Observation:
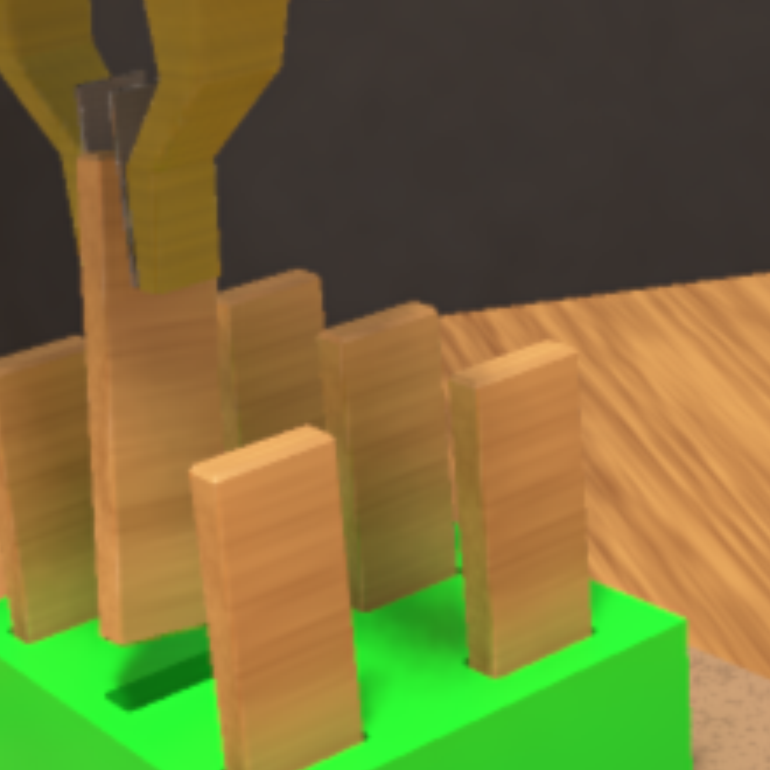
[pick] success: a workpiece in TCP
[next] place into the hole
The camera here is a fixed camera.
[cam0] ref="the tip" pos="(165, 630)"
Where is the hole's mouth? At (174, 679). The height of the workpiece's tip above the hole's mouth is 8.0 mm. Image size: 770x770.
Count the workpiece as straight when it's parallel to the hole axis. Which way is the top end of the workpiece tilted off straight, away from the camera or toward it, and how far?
Away from the camera, 7.8 degrees
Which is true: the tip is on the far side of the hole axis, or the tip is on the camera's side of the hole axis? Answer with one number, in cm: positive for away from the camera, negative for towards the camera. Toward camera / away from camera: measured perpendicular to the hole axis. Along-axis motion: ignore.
0.09
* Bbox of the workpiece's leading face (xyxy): [106, 614, 223, 647]
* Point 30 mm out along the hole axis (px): (151, 501)
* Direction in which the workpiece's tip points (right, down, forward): [0.04, 0.98, 0.17]
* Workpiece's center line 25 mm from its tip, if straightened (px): (146, 480)
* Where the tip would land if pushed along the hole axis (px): (171, 676)
